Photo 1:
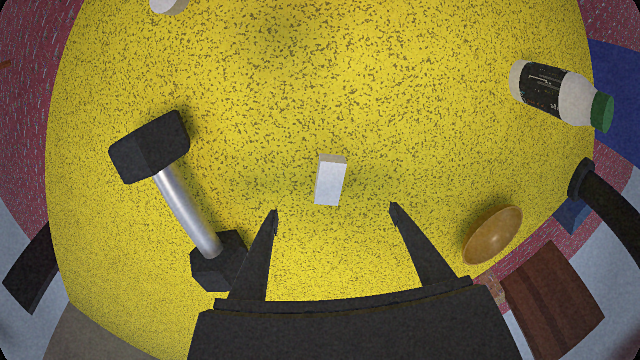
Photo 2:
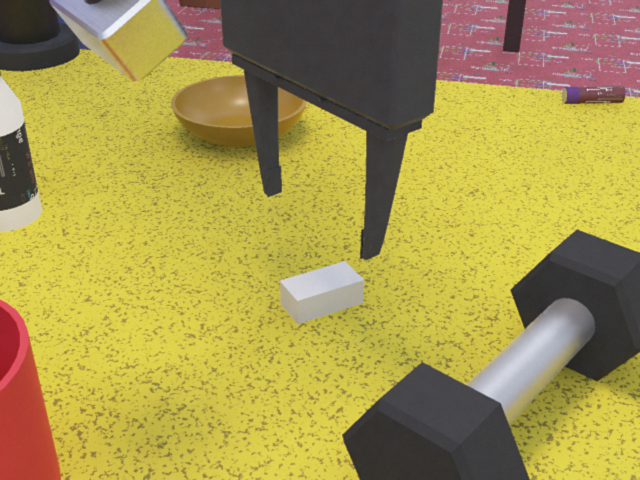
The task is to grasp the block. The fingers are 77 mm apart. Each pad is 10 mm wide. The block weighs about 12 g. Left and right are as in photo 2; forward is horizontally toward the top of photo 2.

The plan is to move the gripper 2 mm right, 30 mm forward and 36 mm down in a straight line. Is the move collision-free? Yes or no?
Yes
